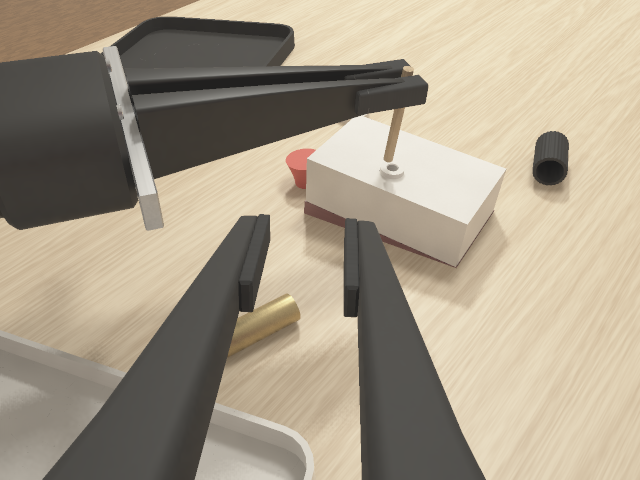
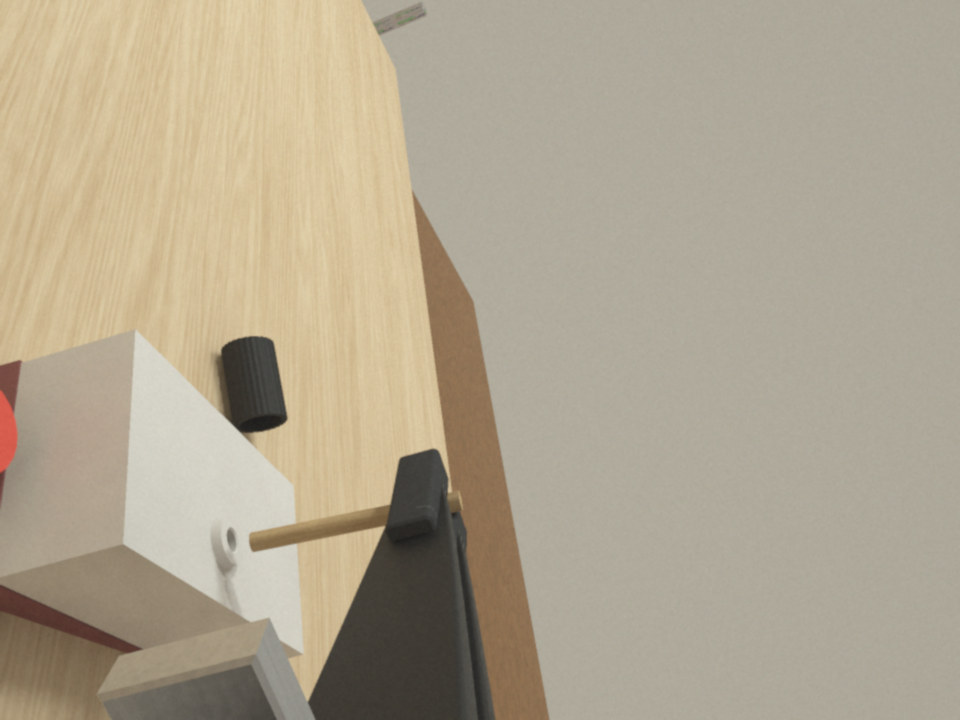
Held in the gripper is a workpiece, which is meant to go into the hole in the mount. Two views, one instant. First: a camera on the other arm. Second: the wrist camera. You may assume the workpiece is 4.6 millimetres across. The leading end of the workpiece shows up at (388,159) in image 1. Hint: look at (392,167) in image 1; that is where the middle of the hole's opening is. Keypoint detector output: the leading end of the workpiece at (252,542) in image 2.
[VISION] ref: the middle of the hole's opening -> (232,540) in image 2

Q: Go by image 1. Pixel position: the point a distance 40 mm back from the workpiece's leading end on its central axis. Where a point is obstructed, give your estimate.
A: (404,87)

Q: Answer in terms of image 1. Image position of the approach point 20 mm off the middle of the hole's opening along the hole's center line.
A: (397,132)

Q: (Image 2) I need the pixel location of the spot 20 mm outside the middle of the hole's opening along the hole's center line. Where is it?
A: (313,518)

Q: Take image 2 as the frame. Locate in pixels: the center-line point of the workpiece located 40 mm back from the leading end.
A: (421,508)

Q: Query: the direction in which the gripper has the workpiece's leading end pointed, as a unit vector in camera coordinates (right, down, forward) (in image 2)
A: [-0.98, 0.20, 0.04]

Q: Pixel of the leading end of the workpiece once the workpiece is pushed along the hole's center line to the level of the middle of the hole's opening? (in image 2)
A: (229,548)

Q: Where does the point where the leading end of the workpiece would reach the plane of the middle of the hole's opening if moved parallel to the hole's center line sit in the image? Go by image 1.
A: (386,168)

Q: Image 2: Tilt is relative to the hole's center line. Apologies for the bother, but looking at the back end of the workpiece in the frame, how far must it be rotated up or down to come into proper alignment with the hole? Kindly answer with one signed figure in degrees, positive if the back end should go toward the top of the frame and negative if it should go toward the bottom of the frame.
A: +3.5°

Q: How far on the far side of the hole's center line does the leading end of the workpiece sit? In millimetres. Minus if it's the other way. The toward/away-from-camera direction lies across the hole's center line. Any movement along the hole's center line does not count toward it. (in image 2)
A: -2.8

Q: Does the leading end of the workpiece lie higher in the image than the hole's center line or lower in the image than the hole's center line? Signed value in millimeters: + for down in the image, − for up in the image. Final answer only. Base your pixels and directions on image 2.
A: 1.6

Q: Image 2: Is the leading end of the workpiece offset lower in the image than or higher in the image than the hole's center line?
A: lower

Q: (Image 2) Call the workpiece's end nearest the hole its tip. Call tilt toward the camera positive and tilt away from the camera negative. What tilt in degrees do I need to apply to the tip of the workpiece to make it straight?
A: -3.6°

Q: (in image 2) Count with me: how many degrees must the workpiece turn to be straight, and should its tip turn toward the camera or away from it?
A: 3.6 degrees, away from the camera.

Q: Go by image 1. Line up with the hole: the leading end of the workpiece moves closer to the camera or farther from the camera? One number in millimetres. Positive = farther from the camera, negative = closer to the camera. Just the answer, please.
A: 1.8

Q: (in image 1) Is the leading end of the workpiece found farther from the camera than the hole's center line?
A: no

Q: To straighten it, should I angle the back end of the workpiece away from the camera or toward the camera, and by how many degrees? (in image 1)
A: Away from the camera, 3.2 degrees

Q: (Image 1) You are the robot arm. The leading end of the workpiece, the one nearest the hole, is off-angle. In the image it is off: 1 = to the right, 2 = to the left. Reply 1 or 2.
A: 2

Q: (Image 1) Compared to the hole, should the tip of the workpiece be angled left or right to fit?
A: Right.
